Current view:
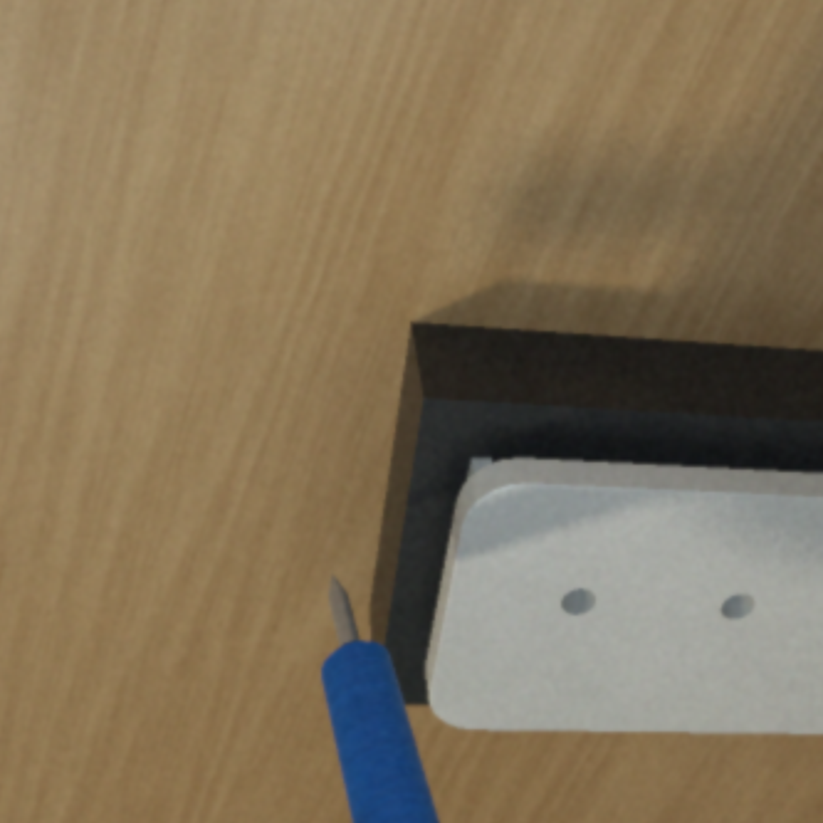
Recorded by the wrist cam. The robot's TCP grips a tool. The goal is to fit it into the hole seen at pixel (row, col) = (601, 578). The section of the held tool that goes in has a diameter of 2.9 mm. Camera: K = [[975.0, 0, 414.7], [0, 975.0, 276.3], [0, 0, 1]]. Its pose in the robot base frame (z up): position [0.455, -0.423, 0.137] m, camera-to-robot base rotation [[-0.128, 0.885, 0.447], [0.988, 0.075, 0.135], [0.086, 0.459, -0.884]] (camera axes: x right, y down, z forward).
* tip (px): (332, 575)
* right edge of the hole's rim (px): (596, 598)
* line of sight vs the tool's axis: 46°
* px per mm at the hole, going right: 6.7
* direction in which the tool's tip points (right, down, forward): [-0.26, -0.46, 0.85]

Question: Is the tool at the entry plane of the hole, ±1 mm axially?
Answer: yes
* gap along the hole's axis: 0.2 mm
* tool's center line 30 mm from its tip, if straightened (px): (335, 765)
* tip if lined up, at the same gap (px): (578, 602)
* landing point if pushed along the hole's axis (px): (332, 574)

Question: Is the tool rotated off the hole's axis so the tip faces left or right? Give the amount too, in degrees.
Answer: left, 10°

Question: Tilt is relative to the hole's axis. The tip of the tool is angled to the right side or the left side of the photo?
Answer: It is angled to the left side.

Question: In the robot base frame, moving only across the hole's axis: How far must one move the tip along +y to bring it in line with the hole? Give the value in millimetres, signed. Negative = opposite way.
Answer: 37.2

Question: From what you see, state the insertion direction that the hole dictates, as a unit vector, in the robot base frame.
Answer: [0.00, 0.00, -1.00]

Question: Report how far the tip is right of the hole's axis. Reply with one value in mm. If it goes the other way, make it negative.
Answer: -34.8

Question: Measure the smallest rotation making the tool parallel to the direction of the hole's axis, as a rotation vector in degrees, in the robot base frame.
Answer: [10, 0, 0]

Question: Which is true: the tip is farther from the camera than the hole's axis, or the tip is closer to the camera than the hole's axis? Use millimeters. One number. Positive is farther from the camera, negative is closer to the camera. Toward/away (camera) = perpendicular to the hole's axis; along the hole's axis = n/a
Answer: -13.7

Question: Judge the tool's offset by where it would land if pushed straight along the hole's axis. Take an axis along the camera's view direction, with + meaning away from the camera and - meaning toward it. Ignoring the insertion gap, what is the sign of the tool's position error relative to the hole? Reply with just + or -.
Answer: -
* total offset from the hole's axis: 37.4 mm
